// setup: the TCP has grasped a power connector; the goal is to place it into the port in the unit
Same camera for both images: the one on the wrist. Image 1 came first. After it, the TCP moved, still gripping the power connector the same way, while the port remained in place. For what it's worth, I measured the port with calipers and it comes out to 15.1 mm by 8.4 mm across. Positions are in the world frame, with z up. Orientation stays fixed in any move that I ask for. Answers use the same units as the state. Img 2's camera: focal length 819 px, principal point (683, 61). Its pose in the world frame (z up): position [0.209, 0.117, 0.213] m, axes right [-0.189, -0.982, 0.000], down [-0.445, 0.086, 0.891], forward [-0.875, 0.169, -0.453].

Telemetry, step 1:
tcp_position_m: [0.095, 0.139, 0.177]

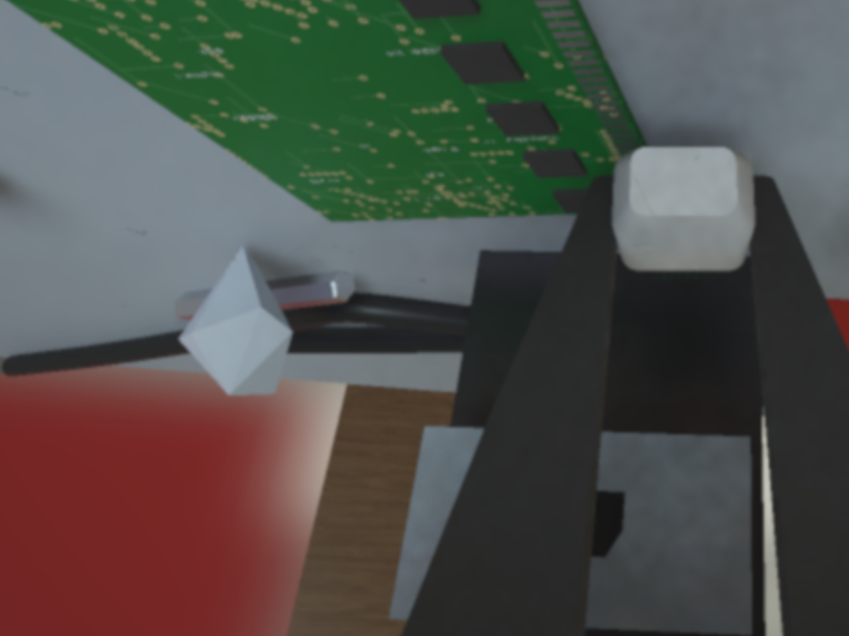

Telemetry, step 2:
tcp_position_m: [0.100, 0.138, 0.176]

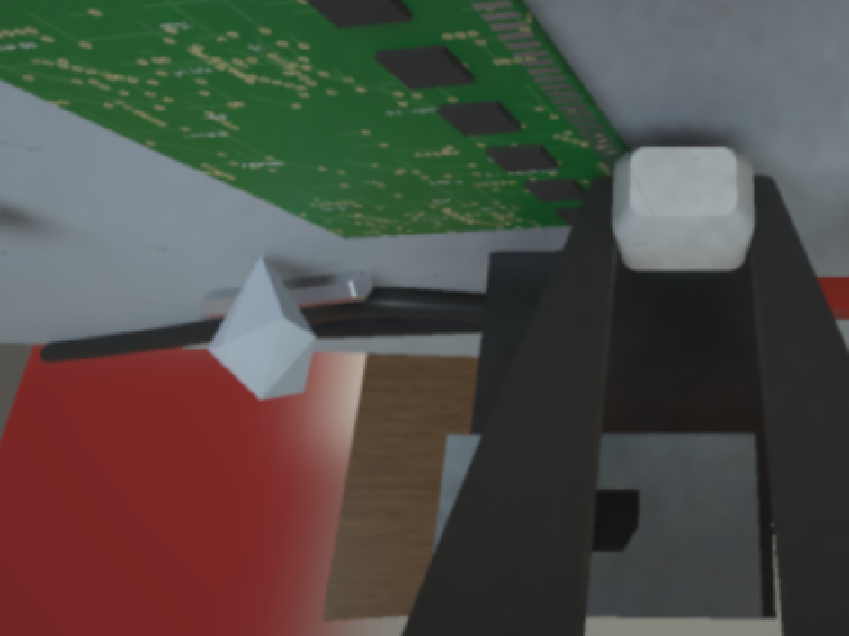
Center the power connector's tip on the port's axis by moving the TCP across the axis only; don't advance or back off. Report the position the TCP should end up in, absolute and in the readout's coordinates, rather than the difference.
[0.102, 0.153, 0.214]
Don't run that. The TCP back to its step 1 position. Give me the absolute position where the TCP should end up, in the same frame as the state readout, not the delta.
[0.095, 0.139, 0.177]
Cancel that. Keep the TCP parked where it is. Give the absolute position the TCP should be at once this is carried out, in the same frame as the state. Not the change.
[0.100, 0.138, 0.176]
